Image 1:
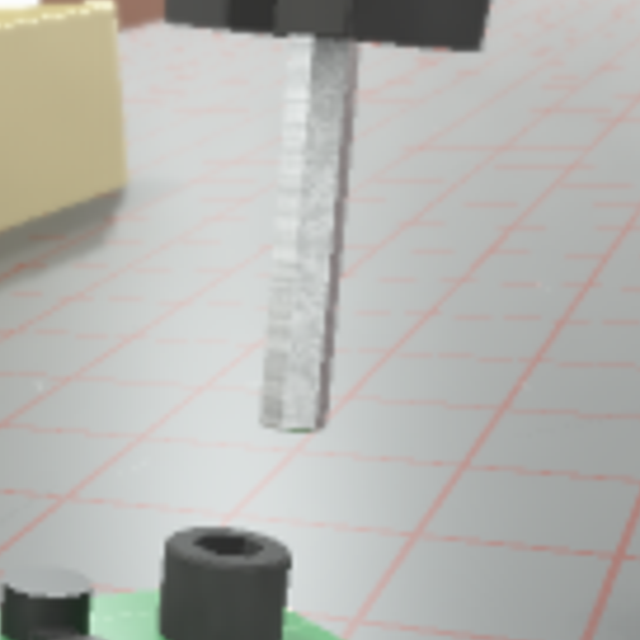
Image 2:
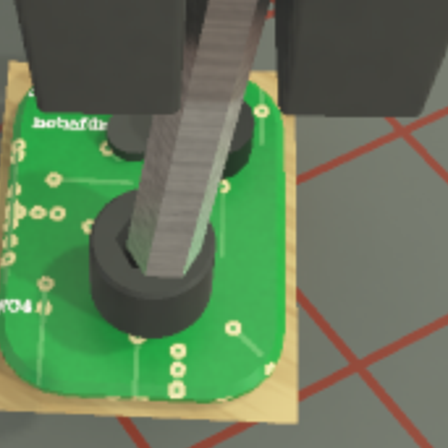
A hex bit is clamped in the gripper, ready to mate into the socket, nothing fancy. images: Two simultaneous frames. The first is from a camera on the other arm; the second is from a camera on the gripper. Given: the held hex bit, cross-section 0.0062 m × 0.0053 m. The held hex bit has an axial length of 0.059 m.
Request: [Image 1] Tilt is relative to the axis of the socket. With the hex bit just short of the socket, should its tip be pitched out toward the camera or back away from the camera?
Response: Back away from the camera
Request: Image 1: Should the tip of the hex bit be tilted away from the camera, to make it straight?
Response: Yes
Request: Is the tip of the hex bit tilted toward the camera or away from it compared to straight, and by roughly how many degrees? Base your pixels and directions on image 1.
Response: Toward the camera, 4.9°
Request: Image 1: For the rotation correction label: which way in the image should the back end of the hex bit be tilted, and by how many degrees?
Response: Right, 2.0°
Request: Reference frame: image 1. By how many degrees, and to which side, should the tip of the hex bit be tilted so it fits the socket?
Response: 2.0° to the left
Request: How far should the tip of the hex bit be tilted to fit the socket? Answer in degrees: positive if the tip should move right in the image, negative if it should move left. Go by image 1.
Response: -2.0°
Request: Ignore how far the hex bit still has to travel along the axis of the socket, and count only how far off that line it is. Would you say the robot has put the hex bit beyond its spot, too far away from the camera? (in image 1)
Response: Yes
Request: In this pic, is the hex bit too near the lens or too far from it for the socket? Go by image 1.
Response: Too far
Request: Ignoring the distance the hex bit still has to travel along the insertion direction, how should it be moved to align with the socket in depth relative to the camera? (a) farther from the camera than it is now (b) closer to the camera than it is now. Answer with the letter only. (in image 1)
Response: b
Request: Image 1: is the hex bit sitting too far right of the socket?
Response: yes
